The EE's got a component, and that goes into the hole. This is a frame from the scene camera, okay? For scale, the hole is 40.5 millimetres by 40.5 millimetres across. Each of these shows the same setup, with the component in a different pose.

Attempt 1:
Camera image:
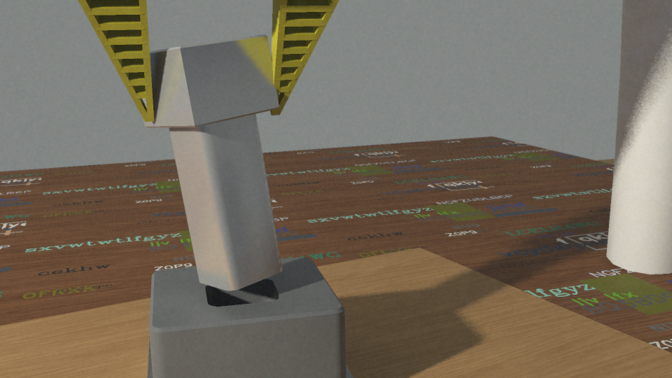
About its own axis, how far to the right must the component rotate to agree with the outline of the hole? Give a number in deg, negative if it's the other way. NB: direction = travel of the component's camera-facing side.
-29
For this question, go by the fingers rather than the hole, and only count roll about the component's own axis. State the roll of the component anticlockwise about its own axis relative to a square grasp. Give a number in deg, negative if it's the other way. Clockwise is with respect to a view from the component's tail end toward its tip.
+27
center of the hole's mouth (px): [241, 291]
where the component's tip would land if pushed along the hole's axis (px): [241, 291]

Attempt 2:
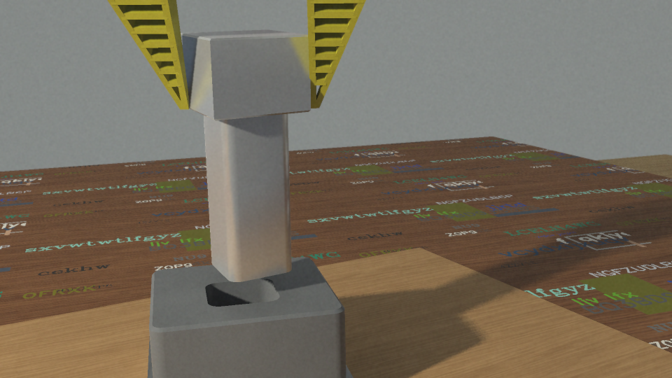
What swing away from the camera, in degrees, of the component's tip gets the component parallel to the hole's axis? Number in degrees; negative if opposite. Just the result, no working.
-4
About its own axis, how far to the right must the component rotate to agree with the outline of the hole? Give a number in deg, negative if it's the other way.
-15
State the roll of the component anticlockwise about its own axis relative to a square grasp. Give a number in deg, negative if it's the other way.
+28
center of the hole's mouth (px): [241, 291]
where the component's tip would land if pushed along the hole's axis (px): [252, 289]

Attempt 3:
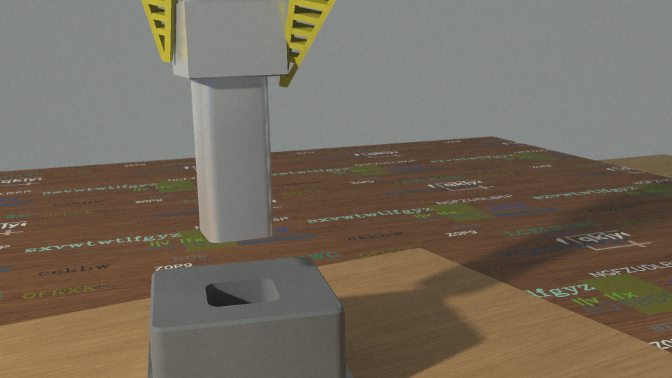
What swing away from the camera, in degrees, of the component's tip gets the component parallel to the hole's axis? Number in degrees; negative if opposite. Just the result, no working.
0
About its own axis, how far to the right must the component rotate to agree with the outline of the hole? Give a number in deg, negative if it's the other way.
-8
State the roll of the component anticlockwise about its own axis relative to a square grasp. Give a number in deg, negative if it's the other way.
+26
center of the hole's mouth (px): [241, 291]
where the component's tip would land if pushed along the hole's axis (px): [239, 282]

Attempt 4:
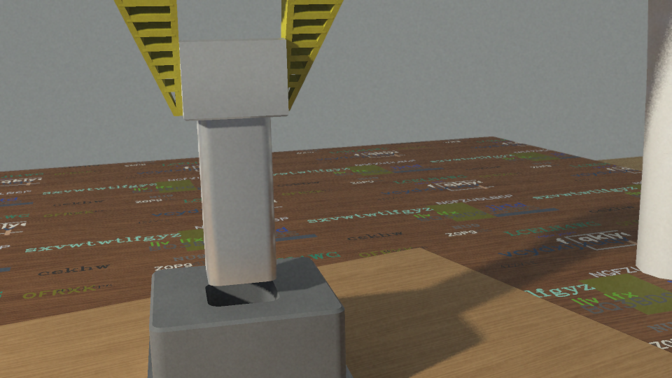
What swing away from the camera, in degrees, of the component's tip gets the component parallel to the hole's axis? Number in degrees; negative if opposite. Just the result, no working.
0
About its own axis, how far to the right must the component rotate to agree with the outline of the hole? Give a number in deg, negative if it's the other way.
0
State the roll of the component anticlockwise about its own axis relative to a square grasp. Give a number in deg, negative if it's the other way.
0
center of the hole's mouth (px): [241, 291]
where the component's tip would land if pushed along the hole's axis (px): [241, 291]
